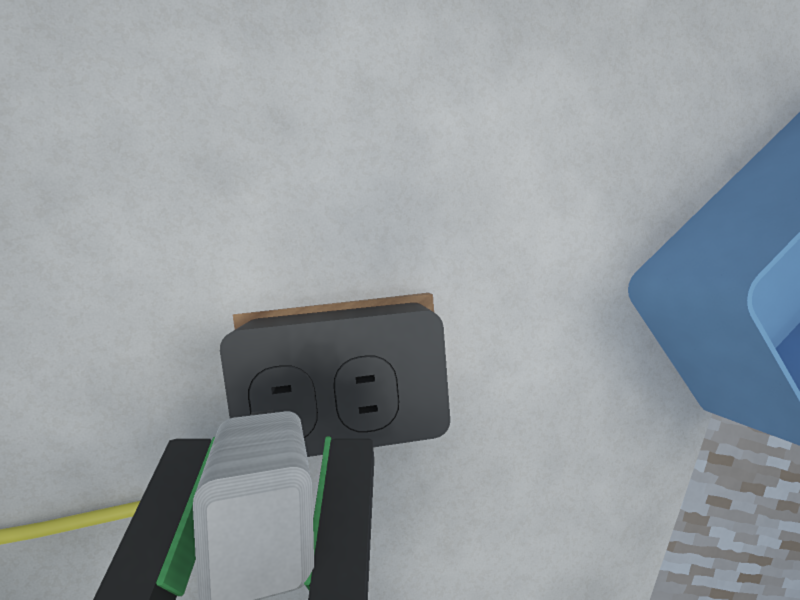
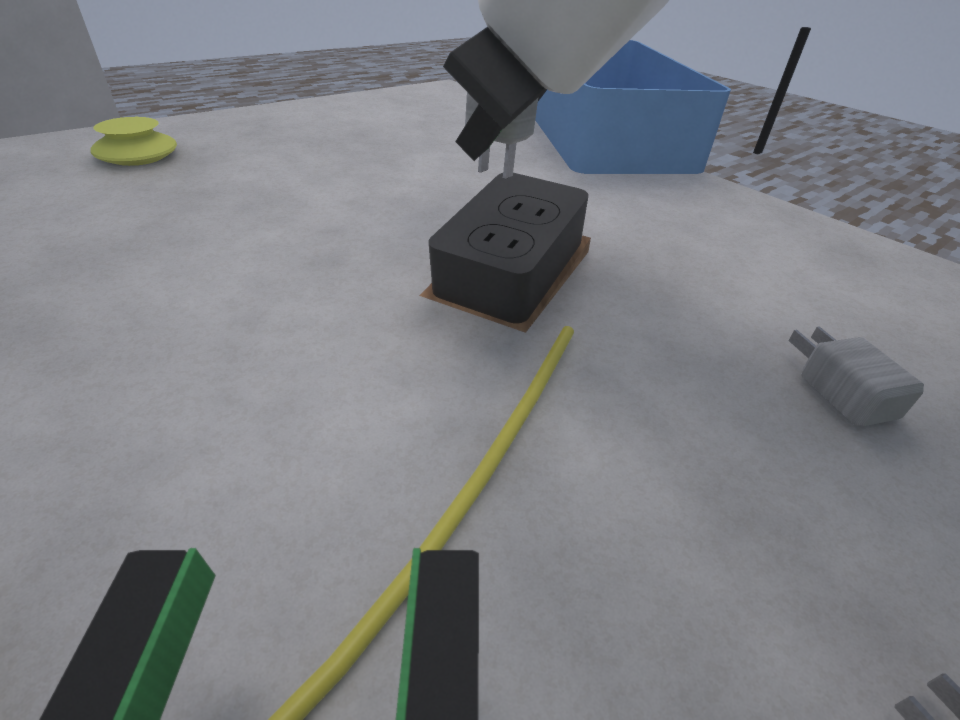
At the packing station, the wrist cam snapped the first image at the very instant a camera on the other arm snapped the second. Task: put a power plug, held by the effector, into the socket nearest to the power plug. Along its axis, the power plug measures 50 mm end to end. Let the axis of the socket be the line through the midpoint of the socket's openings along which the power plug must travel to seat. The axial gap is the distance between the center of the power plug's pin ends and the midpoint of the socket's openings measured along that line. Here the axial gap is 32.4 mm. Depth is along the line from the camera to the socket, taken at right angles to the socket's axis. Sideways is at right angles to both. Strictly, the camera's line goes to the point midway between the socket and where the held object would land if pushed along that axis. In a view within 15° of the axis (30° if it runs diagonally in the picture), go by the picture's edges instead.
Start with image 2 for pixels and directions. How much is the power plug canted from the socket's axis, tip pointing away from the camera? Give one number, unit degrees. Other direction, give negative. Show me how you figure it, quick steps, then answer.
If it were straight, the power plug would be seen about 64° from end-on
It's seen about 74° from end-on
Its rear end leans 74 - 64 = 10° away from the camera, so its tip points towards the camera
So: -10
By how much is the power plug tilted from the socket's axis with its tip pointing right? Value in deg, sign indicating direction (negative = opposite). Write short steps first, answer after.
Tip at (495, 174)
10 mm back along its center line: (497, 150)
If it were straight, that would be at (495, 152)
The difference has a component of 1.7 px right
At about 2.34 px/mm, that's 1.7 / 2.34 = 0.7 mm
Its rear end leans asin(0.7 / 10) = 4° that way, so its tip points left
So: -4
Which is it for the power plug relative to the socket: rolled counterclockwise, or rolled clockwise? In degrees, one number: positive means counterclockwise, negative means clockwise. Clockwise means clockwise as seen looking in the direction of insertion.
-5
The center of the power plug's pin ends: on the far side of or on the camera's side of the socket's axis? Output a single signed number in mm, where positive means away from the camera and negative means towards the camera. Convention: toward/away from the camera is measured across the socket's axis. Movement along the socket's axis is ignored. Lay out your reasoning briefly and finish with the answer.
Image 2: tip at (495, 174), socket at (501, 240)
Image 1: tip at (263, 432), socket at (283, 405)
Let g be the gap along the axis, d the offset away from image 2's camera, and s the offset to the right in image 2
s ≈ -3.6 mm
In image 2 it looks 28.2 mm out along the axis: 0.84 g + 0.54 d = 28.2
In image 1 it looks 9.6 mm out along the axis: 0.39 g - 0.76 d + 0.51 s = 9.6
Solving: g = 32.5 mm, d = 1.6 mm
So: 1.6
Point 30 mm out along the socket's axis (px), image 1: (266, 441)
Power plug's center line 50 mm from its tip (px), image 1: (256, 545)
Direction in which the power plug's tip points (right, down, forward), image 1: [-0.32, -0.08, 0.95]
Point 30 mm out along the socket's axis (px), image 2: (503, 181)
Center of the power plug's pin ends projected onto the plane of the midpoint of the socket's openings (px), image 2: (493, 238)
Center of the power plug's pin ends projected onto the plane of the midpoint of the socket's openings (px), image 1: (282, 395)
